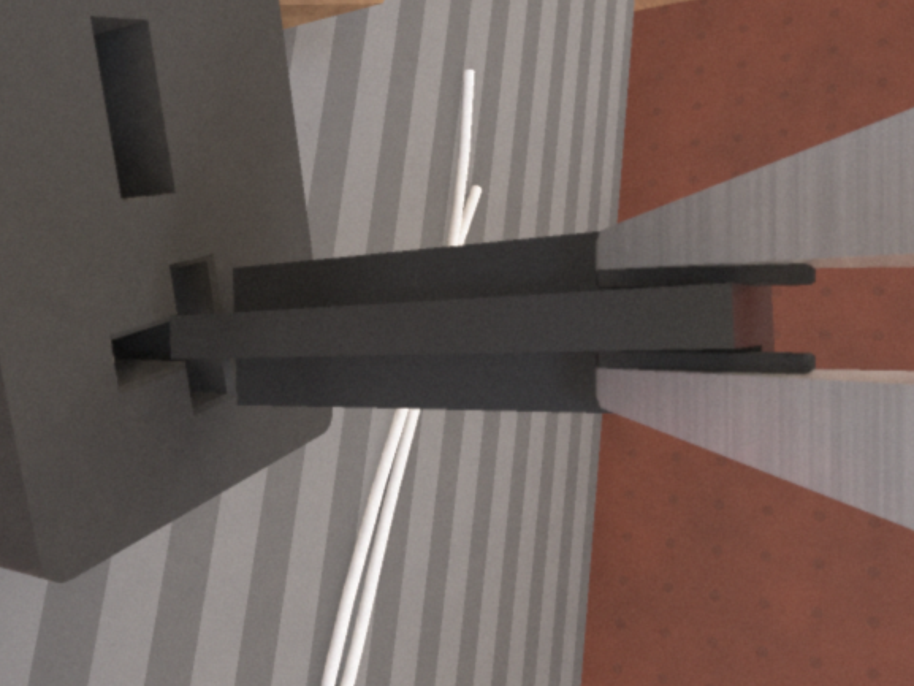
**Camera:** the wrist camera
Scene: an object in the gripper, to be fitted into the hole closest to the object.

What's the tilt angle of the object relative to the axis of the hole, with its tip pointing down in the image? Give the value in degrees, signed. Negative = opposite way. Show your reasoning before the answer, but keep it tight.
Tip at (221, 336)
50 mm back along its center line: (488, 326)
If it were straight, that would be at (491, 340)
The difference has a component of 14.5 px up in the image
At about 7.21 px/mm, that's 14.5 / 7.21 = 2.0 mm
Its tail end leans asin(2.0 / 50) = 2° that way, so its tip points down in the image
=> 2
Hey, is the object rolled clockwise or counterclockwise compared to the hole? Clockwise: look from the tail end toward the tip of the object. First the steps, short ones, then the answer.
Across its tip, its midline runs from (219, 266) to (223, 406)
Matched to the hole, that would run from (208, 267) to (233, 403)
So it's rolled about 13° clockwise
=> clockwise
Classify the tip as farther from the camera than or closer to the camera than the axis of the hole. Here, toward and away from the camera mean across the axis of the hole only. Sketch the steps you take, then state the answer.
Tip at (221, 336), hole at (173, 344)
Gap along the axis ≈ 5.9 mm
Pushed straight in, it lands at (196, 336)
Its miss has a component of 22.4 px farther from the camera
Scale that way ≈ 4.07 px/mm
Offset = 22.4 / 4.07 = 5.5 mm
=> farther
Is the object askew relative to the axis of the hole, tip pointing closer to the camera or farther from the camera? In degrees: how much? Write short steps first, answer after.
If it were straight, the object would be seen about 48° from end-on
It's seen about 47° from end-on
Its tail end leans 48 - 47 = 1° closer to the camera, so its tip points farther from the camera
=> farther, 1 degree
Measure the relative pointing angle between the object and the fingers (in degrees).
2 degrees
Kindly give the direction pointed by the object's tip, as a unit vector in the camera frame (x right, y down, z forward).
[-0.81, 0.04, 0.59]
